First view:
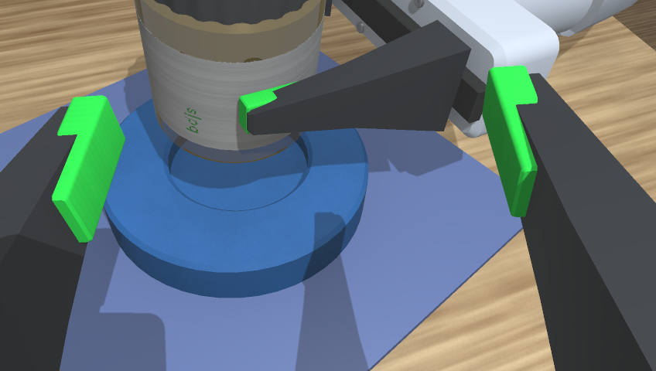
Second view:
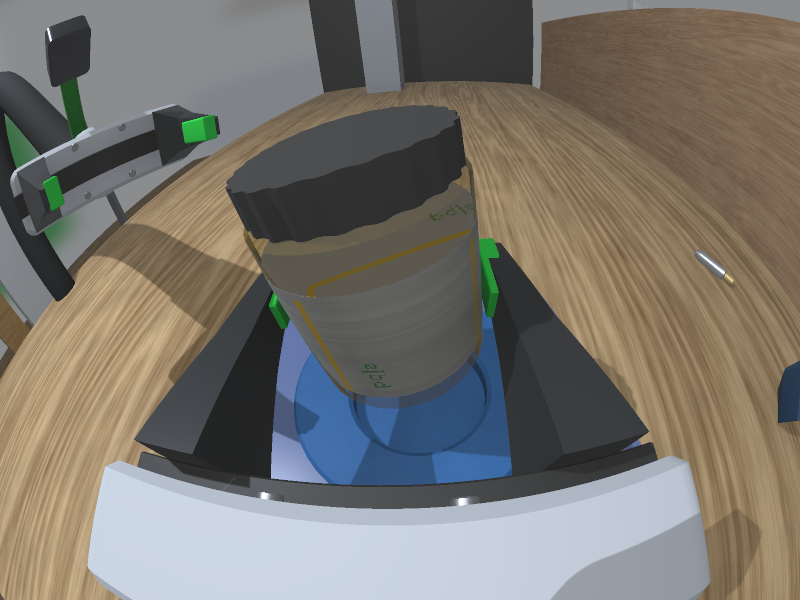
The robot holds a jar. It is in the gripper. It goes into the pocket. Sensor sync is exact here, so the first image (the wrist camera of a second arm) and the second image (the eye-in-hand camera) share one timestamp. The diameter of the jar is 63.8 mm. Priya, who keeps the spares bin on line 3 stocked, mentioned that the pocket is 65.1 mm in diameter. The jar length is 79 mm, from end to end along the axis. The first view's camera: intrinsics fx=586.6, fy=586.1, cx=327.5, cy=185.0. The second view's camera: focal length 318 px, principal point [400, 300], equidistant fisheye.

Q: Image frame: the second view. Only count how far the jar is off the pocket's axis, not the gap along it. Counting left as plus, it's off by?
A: 5.4 mm
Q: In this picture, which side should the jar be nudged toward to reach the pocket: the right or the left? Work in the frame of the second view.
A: It should be nudged toward the right.
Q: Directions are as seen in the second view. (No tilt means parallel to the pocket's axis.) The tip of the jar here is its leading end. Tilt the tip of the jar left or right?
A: Left
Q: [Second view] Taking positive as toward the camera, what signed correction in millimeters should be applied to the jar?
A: +2.9 mm
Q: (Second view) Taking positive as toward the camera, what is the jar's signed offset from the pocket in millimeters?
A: -2.9 mm
